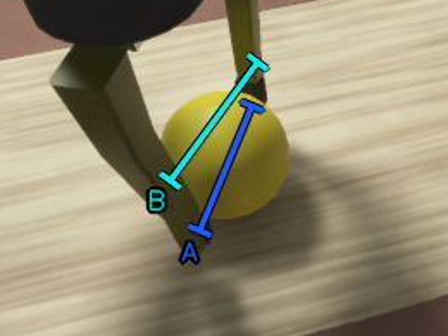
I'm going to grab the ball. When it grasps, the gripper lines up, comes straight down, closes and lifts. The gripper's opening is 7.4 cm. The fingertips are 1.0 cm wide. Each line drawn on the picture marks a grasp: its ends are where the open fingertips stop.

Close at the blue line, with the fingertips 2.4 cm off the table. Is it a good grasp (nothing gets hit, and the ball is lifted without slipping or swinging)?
Yes
